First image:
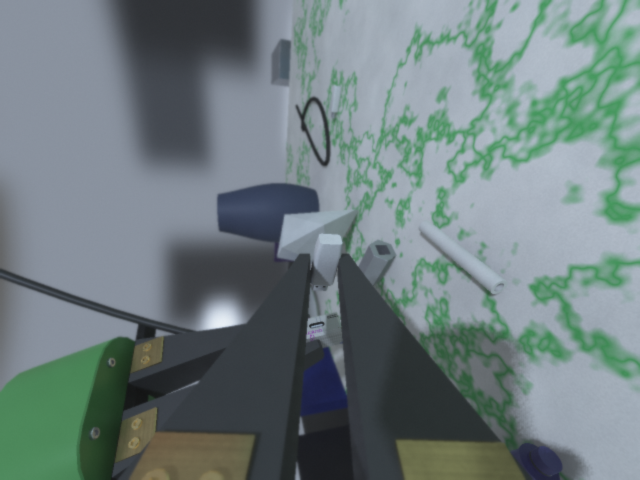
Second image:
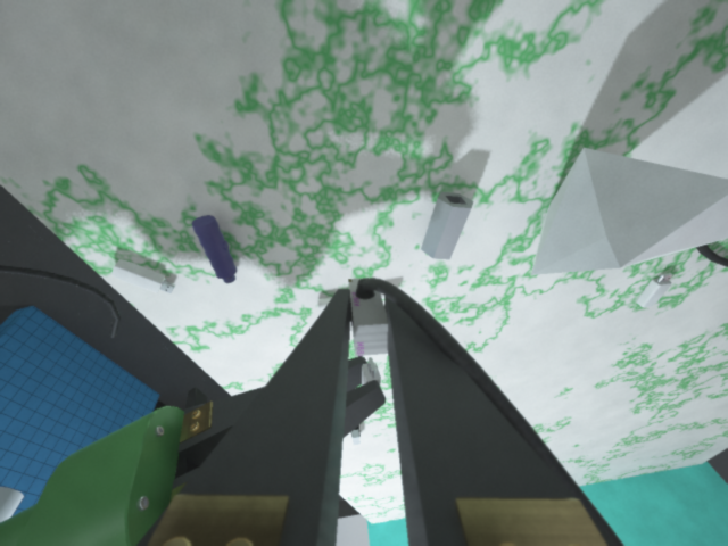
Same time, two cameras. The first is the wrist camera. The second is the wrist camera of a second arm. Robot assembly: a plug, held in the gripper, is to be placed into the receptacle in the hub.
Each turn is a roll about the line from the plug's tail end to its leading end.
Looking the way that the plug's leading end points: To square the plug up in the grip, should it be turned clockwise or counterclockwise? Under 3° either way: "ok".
clockwise
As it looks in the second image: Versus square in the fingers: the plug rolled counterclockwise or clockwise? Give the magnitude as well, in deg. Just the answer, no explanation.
clockwise, 6°
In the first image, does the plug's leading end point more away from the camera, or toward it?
away
